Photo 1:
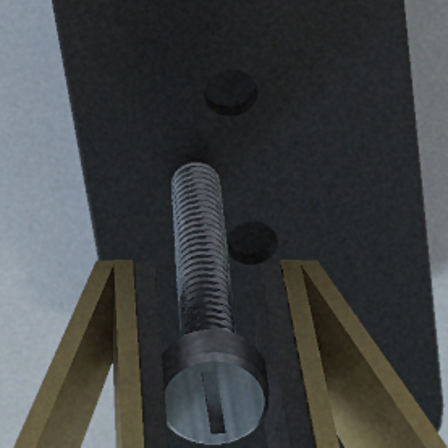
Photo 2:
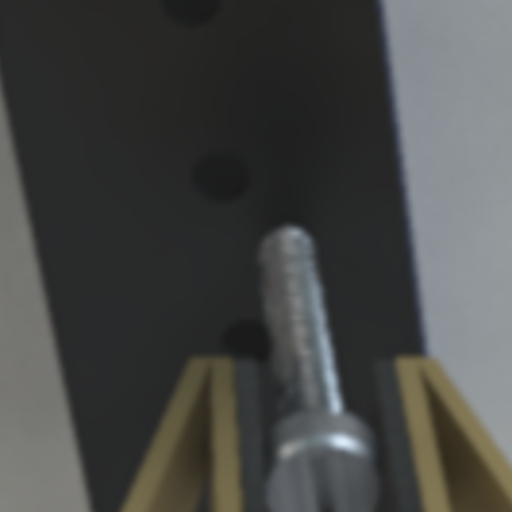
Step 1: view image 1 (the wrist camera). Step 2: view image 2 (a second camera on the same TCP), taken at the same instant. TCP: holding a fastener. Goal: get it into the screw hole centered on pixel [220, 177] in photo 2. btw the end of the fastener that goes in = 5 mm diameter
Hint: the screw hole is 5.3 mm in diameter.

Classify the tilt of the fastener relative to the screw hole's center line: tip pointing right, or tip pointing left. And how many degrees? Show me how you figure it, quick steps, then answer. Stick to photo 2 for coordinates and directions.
Tip at (286, 250)
30 mm back along its center line: (319, 465)
If it were straight, that would be at (310, 466)
The difference has a component of 9.1 px right
At about 13.12 px/mm, that's 9.1 / 13.12 = 0.7 mm
Its rear end leans asin(0.7 / 30) = 1° that way, so its tip points left
Final answer: 1° left

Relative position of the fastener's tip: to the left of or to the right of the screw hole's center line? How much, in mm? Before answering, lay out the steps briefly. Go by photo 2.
Tip at (286, 250), screw hole at (220, 177)
Gap along the axis ≈ 0.2 mm
Pushed straight in, it lands at (286, 249)
Its miss has a component of 58.8 px right
Scale that way ≈ 11.11 px/mm
Offset = 58.8 / 11.11 = 5.3 mm
Final answer: 5.3 mm right

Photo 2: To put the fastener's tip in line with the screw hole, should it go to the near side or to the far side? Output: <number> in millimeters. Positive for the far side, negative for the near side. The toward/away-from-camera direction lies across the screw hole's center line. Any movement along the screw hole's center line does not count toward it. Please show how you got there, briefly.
Photo 2: tip at (286, 250), screw hole at (220, 177)
Photo 1: tip at (195, 181), screw hole at (252, 243)
Let g be the gap along the axis, d the offset away from photo 2's camera, and s the offset to the right in photo 2
s ≈ 5.3 mm
In photo 2 it looks 6.9 mm out along the axis: 0.51 g + 0.86 d - 0.03 s = 6.9
In photo 1 it looks -6.8 mm out along the axis: 0.58 g - 0.81 d - 0.07 s = -6.8
Solving: g = 0.2 mm, d = 8.1 mm
Final answer: -8.1
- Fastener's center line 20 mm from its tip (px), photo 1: (205, 305)
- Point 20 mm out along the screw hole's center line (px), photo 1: (273, 371)
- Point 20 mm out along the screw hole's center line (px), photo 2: (228, 305)
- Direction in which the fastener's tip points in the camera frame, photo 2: [-0.02, -0.37, 0.93]
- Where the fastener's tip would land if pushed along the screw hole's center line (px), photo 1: (195, 180)
